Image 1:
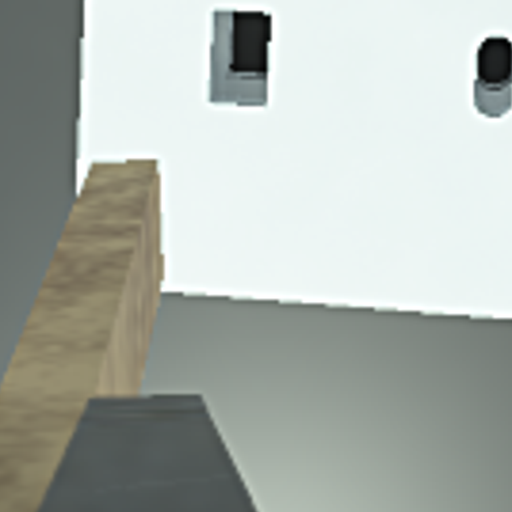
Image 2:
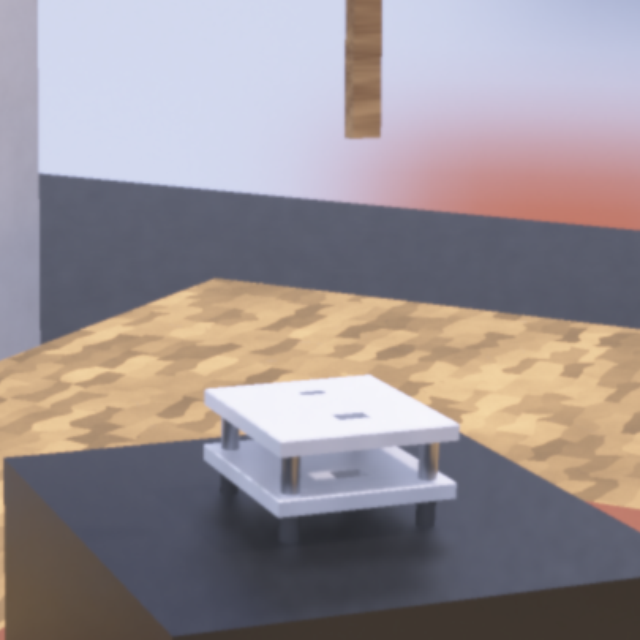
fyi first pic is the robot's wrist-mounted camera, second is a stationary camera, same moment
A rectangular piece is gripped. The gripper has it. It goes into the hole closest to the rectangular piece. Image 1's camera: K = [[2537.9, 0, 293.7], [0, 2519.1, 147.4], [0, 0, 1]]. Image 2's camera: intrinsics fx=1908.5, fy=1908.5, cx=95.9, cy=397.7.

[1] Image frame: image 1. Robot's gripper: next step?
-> Swing the rectangular piece's rear end 4° left, pivoting on its tip. Roll it 6° clockwise, as seen from its rear end. Then slide it straight in.
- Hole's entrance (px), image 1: (239, 58)
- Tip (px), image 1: (128, 218)
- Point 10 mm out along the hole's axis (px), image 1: (228, 74)
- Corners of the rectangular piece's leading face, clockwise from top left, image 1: (91, 161), (158, 159), (164, 275), (97, 277)
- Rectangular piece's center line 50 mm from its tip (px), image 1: (58, 451)
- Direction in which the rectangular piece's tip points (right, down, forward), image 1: [0.00, -0.19, 0.98]
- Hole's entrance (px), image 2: (350, 416)
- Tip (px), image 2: (362, 138)
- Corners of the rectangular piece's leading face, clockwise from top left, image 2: (344, 138), (371, 136), (381, 137), (353, 139)
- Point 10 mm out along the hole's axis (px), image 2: (352, 378)
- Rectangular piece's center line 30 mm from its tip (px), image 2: (363, 14)
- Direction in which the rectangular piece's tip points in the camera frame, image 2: [0.02, 0.98, 0.19]
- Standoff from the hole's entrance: 71.9 mm
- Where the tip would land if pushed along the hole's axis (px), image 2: (351, 416)
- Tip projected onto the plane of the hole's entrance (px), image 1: (237, 59)
